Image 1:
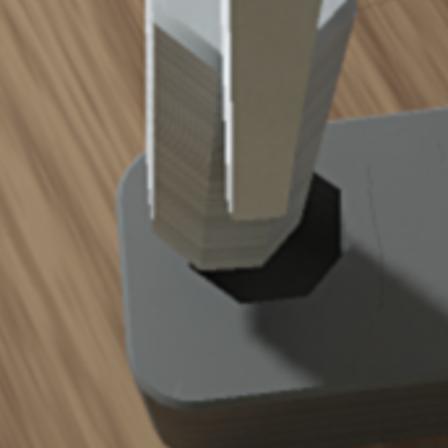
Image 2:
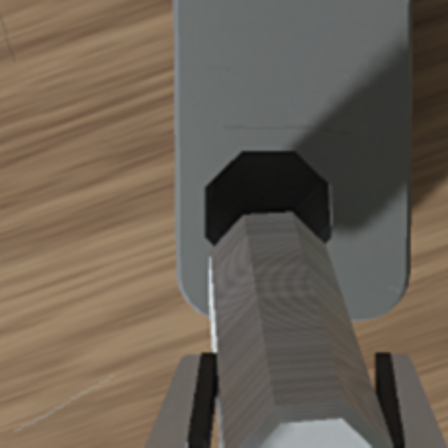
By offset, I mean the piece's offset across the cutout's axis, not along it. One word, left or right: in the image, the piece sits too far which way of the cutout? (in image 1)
left
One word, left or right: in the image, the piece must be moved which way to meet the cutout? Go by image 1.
right
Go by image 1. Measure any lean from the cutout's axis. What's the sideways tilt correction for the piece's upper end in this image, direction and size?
Left, 7°
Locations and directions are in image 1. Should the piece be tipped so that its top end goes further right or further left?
left
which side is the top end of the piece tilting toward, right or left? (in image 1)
right
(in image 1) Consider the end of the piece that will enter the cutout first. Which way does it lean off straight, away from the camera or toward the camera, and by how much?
Away from the camera, 7°
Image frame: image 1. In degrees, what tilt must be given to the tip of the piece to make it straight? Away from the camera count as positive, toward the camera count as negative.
-7°
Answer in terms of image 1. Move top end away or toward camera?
away
